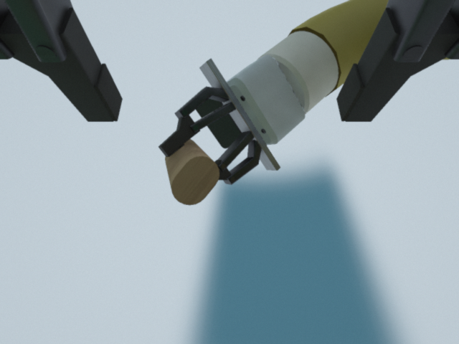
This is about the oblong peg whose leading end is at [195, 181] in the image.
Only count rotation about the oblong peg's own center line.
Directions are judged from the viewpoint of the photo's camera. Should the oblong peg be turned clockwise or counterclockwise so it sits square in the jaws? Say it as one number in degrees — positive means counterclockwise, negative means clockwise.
-15.1
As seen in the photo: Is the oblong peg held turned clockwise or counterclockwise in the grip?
counterclockwise
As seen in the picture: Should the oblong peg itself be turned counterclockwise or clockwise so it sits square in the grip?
clockwise
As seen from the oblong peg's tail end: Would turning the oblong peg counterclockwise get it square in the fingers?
yes
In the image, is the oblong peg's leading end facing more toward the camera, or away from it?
toward
